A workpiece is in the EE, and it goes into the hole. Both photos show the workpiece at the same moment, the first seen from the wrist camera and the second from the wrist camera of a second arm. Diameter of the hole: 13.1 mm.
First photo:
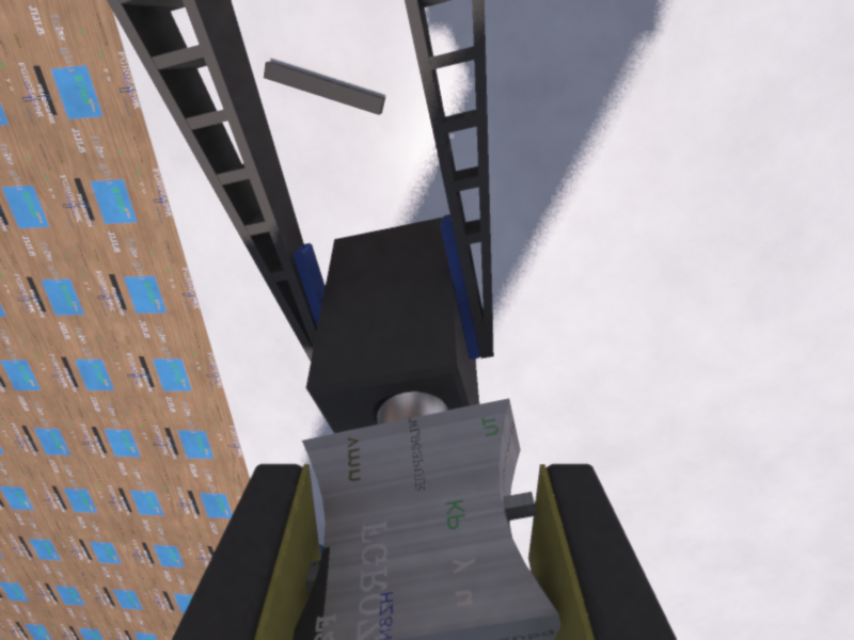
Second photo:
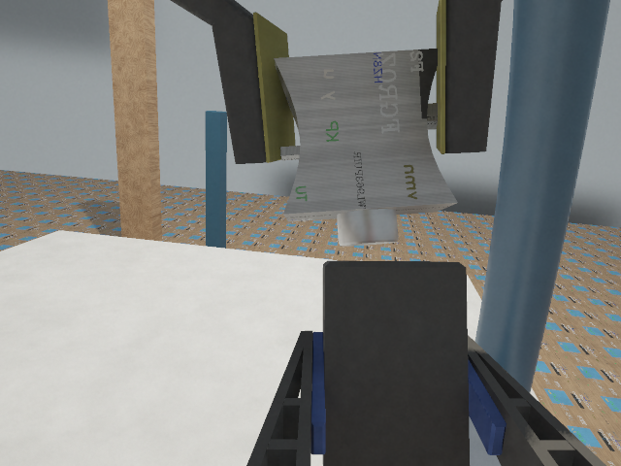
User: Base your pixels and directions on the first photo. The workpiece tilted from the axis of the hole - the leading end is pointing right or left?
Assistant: left

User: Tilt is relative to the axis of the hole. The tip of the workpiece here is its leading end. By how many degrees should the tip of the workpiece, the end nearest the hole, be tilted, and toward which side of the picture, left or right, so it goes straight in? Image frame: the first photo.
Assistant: 4° to the right

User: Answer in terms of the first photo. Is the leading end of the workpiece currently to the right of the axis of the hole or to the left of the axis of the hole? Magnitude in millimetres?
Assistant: right, 1 mm

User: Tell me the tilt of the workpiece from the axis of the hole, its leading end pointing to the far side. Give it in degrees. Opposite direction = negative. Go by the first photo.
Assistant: 0

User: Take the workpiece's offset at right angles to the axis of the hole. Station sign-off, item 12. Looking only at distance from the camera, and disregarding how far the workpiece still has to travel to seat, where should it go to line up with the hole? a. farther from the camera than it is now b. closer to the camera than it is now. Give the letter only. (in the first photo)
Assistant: a

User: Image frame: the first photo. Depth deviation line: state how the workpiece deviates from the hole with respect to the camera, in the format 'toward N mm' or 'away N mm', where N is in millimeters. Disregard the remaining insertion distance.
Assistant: toward 5 mm

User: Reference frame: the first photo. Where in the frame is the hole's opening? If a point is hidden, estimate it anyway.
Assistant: (407, 414)

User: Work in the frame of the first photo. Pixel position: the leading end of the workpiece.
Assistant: (412, 413)

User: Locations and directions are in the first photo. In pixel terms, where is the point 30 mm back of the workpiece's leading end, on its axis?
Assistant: (425, 587)

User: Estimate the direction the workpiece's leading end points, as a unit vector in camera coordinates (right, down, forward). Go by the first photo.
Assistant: [-0.07, -0.70, 0.71]

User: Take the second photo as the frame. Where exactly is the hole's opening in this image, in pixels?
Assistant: (376, 261)

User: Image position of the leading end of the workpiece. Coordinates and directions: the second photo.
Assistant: (368, 244)

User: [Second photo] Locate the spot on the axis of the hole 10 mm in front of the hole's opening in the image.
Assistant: (376, 217)

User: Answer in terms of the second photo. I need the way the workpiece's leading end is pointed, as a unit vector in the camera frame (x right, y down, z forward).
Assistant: [0.07, 0.99, -0.08]

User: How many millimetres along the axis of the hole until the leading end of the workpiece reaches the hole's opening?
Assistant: 4 mm

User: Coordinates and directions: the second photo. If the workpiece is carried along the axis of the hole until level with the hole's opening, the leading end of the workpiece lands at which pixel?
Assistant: (368, 261)

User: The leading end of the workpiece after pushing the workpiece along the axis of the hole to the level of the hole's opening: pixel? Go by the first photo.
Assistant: (413, 396)

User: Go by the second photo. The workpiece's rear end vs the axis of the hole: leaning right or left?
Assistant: left

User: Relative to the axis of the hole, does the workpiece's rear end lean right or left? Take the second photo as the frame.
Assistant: left

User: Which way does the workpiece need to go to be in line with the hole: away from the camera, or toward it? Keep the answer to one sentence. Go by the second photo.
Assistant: It needs to go away from the camera.

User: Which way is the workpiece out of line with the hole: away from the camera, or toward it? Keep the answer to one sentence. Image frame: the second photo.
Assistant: It is out of line toward the camera.
